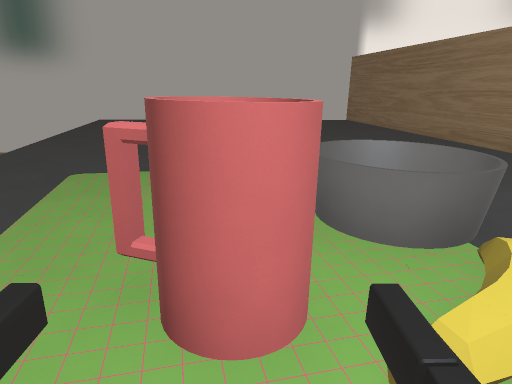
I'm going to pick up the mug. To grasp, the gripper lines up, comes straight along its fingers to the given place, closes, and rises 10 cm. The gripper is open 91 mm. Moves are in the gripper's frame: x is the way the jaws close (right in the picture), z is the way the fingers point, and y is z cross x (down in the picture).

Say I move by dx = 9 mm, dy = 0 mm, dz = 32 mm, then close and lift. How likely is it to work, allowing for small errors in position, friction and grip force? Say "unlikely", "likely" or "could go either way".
unlikely

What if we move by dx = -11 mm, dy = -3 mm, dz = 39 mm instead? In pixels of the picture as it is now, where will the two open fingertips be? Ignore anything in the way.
(71, 235) and (305, 237)

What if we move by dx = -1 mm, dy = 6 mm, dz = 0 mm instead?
(46, 322) and (362, 322)
